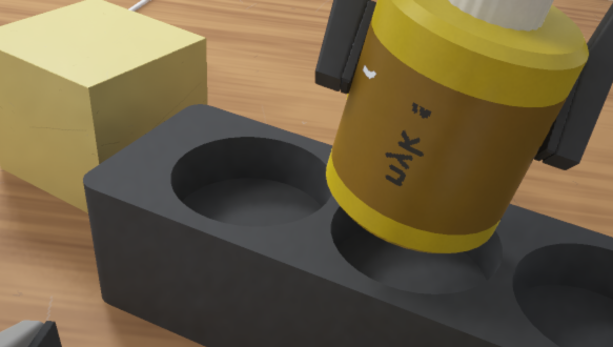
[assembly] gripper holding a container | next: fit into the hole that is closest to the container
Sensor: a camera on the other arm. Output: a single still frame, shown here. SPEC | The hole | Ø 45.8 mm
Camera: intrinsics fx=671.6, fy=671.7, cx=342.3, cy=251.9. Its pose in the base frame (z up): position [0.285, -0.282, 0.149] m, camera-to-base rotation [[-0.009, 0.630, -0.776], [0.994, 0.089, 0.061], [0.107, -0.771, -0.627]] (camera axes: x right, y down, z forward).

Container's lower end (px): (409, 198)
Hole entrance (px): (416, 235)
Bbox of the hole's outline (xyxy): [330, 186, 502, 293]
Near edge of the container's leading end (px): (398, 245)
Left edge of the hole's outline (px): (332, 217)
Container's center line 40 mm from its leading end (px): (472, 47)
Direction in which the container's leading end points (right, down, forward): [-0.26, 0.73, 0.63]
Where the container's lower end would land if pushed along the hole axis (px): (400, 245)
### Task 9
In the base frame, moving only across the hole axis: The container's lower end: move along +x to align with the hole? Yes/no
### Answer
No
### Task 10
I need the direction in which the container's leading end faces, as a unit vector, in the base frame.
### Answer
[-0.03, -0.16, -0.99]
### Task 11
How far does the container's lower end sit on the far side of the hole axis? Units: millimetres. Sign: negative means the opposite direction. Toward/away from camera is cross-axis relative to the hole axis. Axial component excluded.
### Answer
-5.8
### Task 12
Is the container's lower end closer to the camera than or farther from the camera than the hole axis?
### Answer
Closer
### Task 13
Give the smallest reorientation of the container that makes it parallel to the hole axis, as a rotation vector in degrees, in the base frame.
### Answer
[9, -2, 0]
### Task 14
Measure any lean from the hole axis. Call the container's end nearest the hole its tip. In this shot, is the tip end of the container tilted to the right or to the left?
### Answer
It's tilted to the left.
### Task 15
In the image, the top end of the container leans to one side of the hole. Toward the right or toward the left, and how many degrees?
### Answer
Toward the right, 9.3°
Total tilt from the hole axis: 9.3°
